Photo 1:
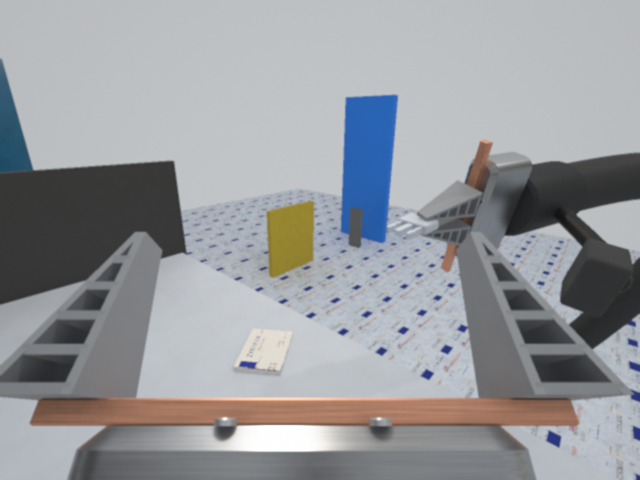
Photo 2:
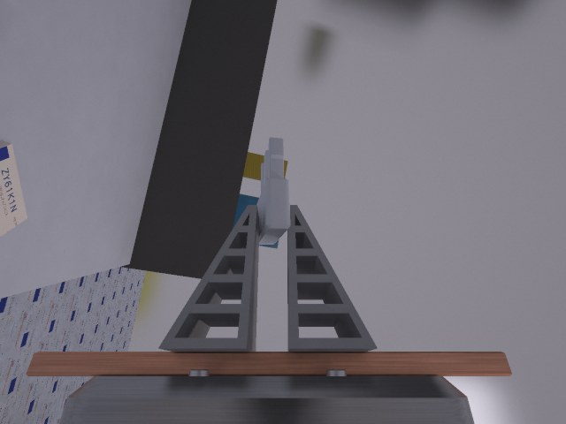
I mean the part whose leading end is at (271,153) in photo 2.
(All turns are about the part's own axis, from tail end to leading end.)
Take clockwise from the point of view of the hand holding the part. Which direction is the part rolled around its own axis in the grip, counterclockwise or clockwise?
Clockwise
